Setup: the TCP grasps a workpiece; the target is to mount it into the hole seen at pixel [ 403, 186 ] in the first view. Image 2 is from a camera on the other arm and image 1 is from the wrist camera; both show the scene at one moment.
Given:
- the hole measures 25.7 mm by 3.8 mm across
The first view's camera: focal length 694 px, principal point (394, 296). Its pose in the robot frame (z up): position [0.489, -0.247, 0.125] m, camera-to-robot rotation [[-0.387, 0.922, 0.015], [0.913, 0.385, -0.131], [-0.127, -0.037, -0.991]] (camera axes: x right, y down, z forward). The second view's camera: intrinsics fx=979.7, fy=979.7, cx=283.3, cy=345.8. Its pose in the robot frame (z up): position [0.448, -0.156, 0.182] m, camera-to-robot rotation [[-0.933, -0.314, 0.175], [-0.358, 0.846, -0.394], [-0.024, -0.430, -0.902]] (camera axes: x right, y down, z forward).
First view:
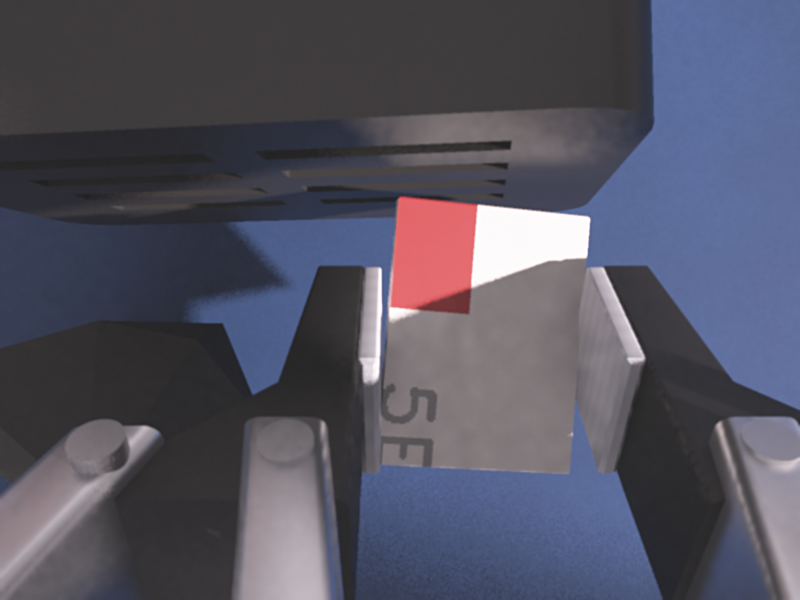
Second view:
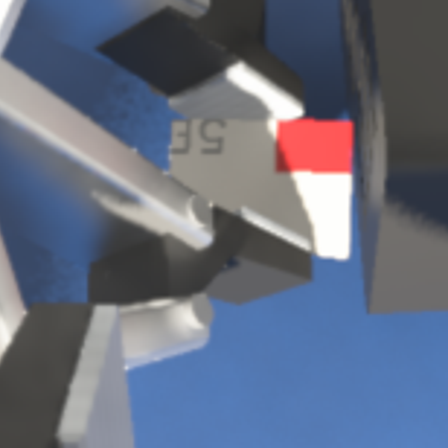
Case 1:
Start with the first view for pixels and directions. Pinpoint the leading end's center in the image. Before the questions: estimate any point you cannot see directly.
(494, 207)
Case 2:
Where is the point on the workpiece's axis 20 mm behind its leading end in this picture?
(480, 369)
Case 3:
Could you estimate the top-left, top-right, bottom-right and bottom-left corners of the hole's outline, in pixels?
(301, 186), (506, 179), (505, 185), (308, 192)
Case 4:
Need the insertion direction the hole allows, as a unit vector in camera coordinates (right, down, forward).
[-0.01, -1.00, 0.04]
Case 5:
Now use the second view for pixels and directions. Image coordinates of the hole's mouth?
(363, 140)
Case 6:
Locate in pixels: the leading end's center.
(349, 189)
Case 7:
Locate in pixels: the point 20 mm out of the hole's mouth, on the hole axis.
(253, 146)
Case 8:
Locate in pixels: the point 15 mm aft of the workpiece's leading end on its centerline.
(264, 187)
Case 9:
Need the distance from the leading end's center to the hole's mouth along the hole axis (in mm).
3.4 mm
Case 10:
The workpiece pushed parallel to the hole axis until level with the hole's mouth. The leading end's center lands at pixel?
(369, 188)
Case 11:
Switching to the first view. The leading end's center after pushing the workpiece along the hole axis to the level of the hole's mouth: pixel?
(493, 180)
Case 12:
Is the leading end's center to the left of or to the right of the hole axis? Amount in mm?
right, 11.3 mm
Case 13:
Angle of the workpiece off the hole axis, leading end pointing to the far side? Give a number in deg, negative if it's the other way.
-1
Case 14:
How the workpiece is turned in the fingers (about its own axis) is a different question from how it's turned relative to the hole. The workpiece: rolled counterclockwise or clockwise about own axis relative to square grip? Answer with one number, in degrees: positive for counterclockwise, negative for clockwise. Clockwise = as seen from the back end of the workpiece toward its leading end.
-9
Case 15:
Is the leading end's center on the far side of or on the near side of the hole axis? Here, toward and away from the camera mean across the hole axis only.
near side
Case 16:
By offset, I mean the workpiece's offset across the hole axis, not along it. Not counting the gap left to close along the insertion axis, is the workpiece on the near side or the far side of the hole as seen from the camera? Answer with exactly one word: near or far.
near
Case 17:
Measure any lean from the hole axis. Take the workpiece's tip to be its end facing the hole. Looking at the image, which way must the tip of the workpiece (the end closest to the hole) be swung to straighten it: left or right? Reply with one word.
left
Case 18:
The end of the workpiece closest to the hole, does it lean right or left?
It leans right.
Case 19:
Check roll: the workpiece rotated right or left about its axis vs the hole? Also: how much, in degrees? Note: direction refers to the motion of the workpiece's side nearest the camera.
right, 16°
